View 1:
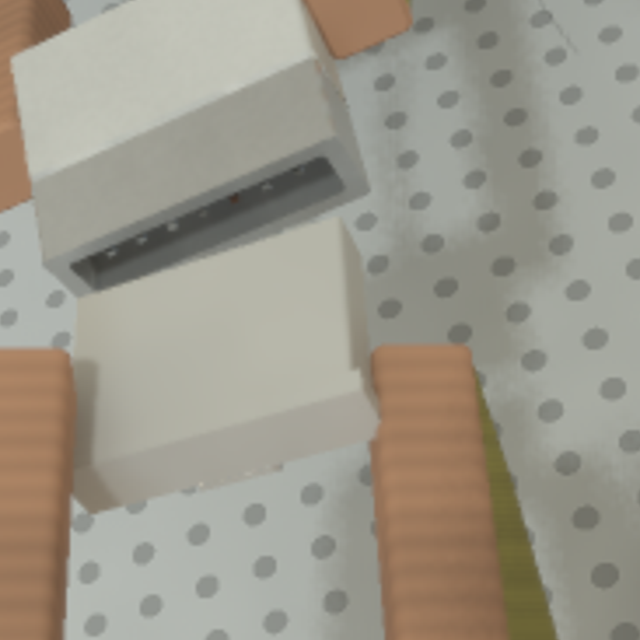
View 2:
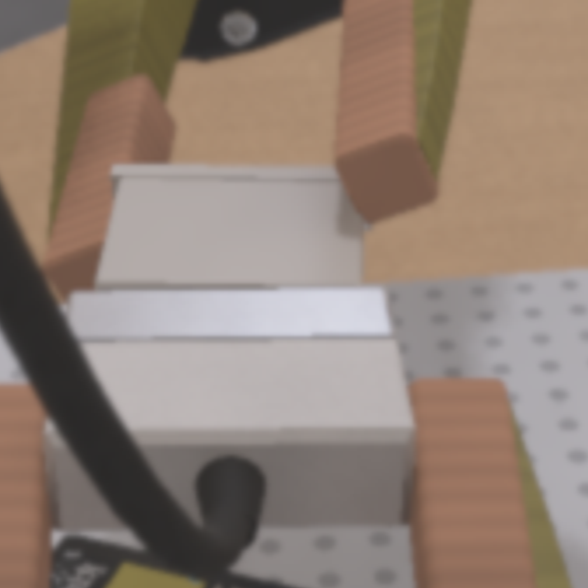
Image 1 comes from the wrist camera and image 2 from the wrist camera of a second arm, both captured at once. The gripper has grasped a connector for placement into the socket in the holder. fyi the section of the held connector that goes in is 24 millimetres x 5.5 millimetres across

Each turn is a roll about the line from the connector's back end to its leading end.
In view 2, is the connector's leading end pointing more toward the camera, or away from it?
Toward
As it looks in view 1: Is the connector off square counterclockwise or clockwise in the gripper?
Counterclockwise
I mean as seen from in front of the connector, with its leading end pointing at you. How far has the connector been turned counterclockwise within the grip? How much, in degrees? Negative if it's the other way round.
-24
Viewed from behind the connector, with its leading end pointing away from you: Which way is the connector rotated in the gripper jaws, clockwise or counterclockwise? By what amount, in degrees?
Counterclockwise, 24 degrees
